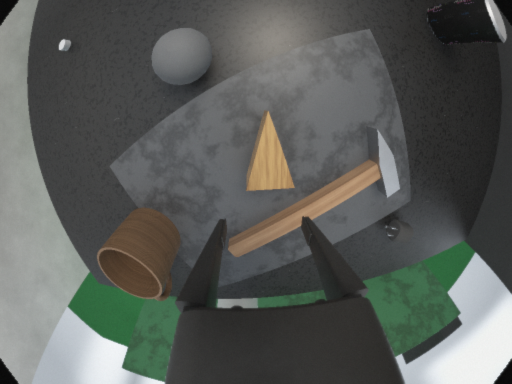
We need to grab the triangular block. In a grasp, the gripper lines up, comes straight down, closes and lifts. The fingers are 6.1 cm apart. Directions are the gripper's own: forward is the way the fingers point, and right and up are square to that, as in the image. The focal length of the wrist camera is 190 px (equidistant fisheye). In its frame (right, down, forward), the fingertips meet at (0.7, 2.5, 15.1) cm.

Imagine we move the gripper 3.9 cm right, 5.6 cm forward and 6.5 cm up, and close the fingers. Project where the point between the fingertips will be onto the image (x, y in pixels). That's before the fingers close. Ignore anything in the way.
(301, 131)

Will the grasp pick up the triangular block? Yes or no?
No

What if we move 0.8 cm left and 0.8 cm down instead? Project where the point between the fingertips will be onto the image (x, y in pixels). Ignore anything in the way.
(255, 231)

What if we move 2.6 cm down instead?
(264, 247)
